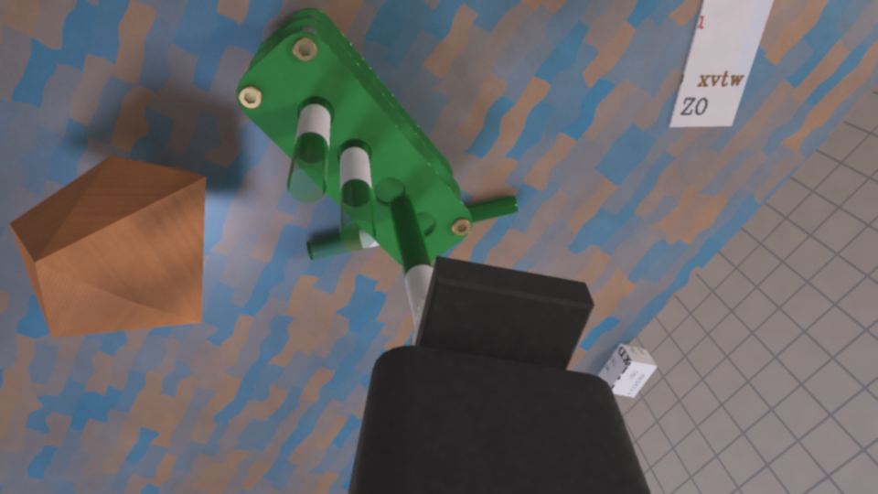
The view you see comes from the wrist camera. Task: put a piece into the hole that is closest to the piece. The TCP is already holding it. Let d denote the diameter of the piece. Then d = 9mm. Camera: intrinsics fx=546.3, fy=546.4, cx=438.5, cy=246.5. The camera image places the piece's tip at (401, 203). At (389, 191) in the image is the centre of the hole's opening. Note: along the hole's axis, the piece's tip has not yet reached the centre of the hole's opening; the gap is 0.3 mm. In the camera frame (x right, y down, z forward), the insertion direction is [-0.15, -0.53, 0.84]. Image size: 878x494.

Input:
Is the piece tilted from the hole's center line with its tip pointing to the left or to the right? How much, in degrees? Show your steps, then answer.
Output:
Tip at (401, 203)
50 mm back along its center line: (422, 284)
If it were straight, that would be at (417, 288)
The difference has a component of 5.8 px to the right
At about 3.67 px/mm, that's 5.8 / 3.67 = 1.6 mm
Its back end leans asin(1.6 / 50) = 2° that way, so its tip points to the left
Answer: 2 degrees left

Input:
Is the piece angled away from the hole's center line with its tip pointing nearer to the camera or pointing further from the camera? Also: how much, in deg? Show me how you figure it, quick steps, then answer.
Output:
Tip at (401, 203)
50 mm back along its center line: (422, 284)
If it were straight, that would be at (417, 288)
The difference has a component of 2.7 px nearer to the camera
At about 2.94 px/mm, that's 2.7 / 2.94 = 0.9 mm
Its back end leans asin(0.9 / 50) = 1° that way, so its tip points further from the camera
Answer: 1 degree further

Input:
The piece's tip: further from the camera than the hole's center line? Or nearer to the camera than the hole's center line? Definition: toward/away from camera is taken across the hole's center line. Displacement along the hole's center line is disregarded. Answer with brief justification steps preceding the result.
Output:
Tip at (401, 203), hole at (389, 191)
Gap along the axis ≈ 0.3 mm
Pushed straight in, it lands at (401, 203)
Its miss has a component of 13.3 px further from the camera
Scale that way ≈ 2.57 px/mm
Offset = 13.3 / 2.57 = 5.2 mm
Answer: Further

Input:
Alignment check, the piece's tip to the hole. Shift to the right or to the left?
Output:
Left

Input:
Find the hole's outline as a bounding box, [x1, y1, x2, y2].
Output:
[374, 178, 404, 205]

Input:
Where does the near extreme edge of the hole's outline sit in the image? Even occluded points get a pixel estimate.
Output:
(386, 178)

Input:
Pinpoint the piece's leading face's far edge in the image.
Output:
(402, 213)

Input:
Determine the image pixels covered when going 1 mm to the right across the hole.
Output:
2.9

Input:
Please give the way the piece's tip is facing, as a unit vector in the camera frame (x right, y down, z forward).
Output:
[-0.18, -0.51, 0.84]
